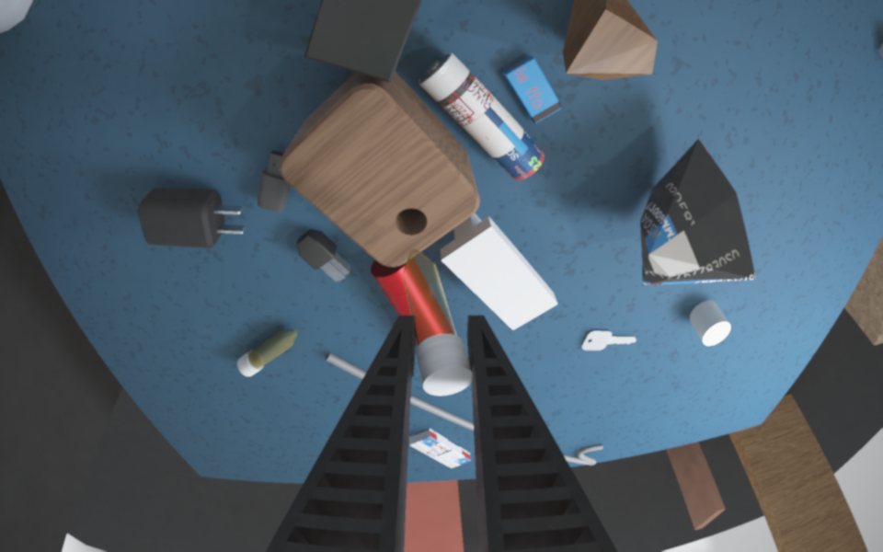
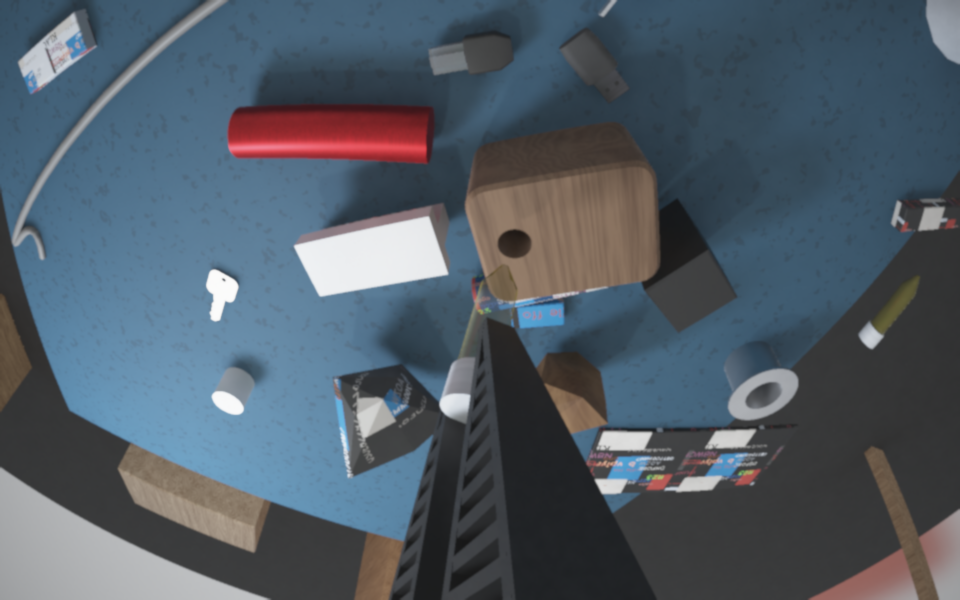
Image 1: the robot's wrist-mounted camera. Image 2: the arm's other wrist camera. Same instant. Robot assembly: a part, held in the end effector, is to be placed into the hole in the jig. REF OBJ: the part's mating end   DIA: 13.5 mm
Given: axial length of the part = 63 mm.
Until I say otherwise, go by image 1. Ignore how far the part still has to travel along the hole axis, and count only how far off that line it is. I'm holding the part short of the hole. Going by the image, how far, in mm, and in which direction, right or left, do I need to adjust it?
1.2 mm, left
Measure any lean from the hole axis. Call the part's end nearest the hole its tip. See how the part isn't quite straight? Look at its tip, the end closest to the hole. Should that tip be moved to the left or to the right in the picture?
Right
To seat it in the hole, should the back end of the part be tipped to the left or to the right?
left
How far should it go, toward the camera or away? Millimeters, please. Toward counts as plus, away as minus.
+3.7 mm
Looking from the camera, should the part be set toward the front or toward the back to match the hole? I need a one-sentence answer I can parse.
It should be set toward the front.
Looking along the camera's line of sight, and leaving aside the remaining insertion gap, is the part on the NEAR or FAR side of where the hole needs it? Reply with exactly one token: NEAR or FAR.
FAR
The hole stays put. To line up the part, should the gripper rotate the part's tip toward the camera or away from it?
Rotate the tip 5° away from the camera.
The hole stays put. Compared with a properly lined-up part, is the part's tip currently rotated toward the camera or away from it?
The tip is rotated 5° toward the camera.
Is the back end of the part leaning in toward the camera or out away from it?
away
